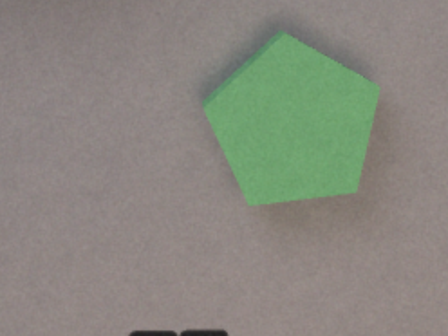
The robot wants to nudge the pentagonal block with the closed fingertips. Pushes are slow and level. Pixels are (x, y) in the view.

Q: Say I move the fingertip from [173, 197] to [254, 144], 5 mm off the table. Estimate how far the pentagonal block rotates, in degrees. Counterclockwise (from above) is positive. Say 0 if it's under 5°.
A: 0

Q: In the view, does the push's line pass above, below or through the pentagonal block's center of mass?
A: Through it

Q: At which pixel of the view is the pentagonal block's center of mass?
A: [292, 122]

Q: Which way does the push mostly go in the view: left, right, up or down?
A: right
